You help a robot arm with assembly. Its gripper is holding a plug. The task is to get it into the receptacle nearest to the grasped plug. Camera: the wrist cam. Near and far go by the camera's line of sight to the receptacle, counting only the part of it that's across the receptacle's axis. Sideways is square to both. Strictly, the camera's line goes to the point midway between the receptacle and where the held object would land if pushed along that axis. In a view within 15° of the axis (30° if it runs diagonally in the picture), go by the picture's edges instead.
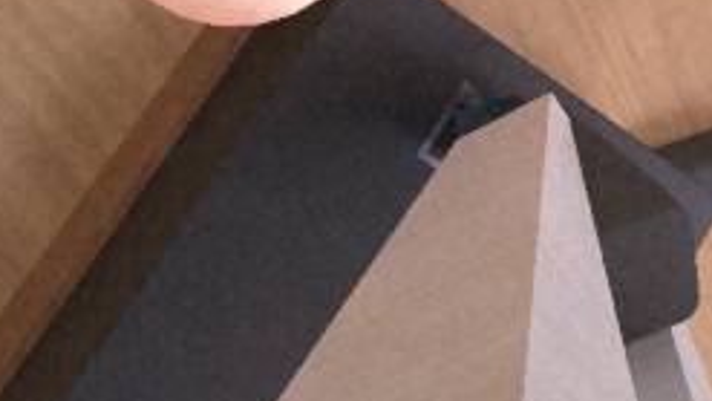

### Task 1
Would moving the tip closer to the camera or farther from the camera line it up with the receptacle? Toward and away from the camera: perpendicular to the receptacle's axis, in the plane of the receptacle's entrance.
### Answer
closer
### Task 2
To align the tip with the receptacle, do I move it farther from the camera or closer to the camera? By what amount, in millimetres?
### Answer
closer, 0.8 mm
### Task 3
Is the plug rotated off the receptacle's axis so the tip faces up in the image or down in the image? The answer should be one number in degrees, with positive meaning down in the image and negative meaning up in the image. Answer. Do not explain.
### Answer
-8
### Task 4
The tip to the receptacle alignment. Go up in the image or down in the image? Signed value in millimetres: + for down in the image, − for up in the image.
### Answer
+2.0
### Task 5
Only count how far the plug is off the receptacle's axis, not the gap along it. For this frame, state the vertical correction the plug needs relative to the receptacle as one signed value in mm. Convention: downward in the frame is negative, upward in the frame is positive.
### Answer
-2.0 mm
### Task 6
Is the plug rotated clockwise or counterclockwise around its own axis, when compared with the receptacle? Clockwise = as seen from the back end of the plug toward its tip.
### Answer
clockwise
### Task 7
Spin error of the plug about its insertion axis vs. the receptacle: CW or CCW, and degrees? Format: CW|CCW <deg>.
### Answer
CW 42
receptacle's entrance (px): (471, 137)
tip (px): (488, 128)
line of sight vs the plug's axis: 28°
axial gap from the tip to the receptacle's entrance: 1.3 mm
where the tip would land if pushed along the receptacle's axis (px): (484, 126)
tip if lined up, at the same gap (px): (475, 139)
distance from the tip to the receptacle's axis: 2.1 mm
